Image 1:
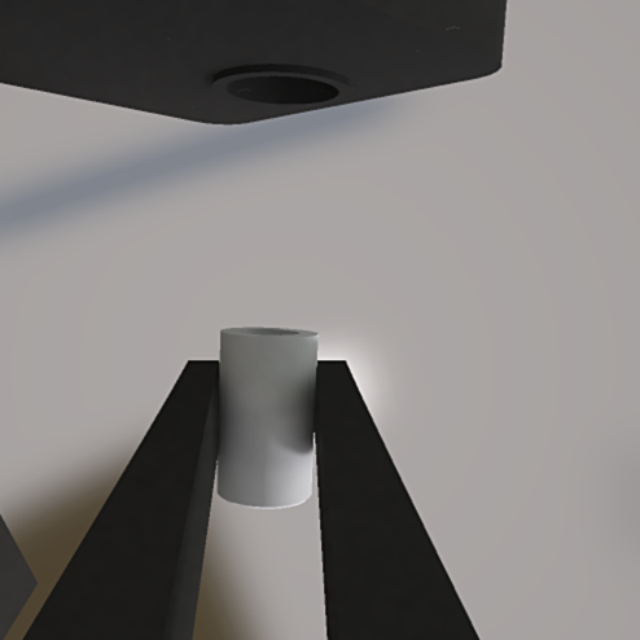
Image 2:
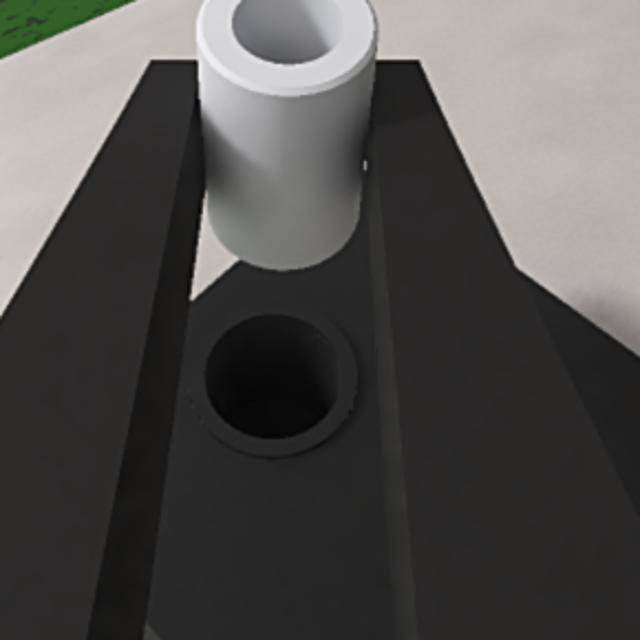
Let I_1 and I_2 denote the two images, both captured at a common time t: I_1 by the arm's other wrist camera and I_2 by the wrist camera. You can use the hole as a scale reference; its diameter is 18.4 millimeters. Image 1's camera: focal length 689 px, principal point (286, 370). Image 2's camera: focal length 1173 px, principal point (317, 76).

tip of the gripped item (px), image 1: (269, 332)
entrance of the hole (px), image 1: (282, 91)
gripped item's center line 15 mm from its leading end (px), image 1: (266, 418)
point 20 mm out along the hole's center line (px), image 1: (278, 218)
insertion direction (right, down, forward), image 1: [0.04, -0.99, -0.15]
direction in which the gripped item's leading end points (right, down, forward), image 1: [0.04, -0.99, -0.15]
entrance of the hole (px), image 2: (273, 374)
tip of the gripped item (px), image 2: (283, 204)
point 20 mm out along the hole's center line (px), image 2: (274, 295)
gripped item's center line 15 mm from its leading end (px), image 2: (285, 117)
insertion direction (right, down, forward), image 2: [-0.04, 0.67, 0.75]
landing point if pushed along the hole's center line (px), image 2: (279, 374)
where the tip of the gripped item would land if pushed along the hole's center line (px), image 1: (277, 91)

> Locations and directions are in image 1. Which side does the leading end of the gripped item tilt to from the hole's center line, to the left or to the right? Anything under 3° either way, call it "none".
none

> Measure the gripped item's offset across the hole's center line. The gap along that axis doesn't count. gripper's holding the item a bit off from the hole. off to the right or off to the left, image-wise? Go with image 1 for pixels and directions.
to the left

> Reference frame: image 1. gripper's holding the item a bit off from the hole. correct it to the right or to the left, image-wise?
to the right

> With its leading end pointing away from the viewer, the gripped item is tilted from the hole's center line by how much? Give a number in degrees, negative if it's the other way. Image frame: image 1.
0.3
